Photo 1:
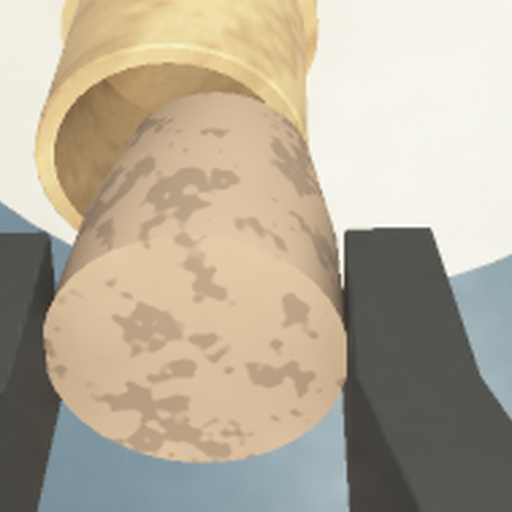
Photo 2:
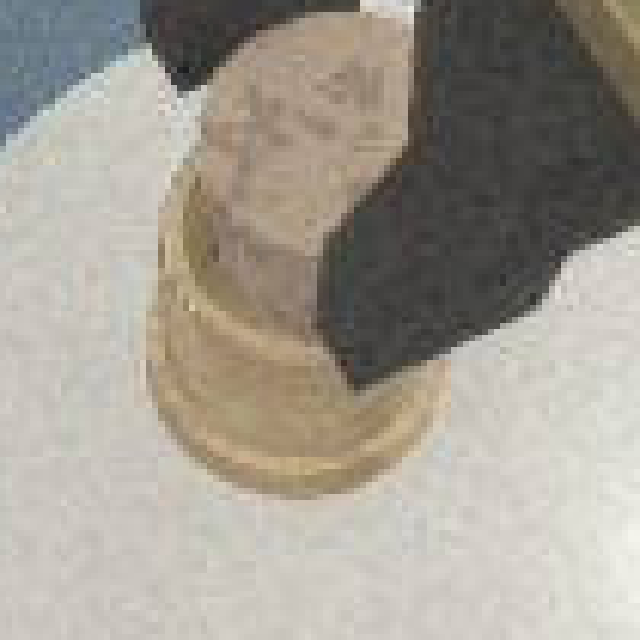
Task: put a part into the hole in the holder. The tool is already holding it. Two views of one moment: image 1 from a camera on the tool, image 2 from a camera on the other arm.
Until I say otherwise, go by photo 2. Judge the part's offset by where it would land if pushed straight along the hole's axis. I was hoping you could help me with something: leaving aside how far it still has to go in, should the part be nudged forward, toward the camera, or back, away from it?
back

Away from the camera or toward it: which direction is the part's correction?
Away from the camera.

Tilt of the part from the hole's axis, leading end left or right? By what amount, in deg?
Right, 1 degree

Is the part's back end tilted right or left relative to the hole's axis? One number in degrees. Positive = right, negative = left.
-1

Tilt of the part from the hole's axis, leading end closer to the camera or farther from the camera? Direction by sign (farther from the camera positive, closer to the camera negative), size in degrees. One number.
-2

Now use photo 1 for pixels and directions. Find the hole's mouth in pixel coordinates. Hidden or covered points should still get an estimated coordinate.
(171, 160)

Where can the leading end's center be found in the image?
(219, 169)

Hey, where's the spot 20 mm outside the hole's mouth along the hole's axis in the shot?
(150, 304)

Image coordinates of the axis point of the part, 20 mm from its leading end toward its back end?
(200, 318)

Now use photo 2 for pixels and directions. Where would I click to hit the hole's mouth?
(308, 228)

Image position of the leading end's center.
(337, 260)

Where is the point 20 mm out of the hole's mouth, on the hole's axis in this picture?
(319, 127)

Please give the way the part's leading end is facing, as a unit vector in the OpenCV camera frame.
[-0.02, 0.44, 0.90]

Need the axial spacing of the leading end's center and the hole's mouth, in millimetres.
1.9 mm

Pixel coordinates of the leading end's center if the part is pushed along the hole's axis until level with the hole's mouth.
(336, 268)

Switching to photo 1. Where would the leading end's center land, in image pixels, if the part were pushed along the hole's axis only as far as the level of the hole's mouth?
(220, 157)

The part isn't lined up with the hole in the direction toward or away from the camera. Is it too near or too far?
Too near

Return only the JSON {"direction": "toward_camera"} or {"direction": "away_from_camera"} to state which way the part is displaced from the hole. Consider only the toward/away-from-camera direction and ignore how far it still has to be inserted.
{"direction": "toward_camera"}
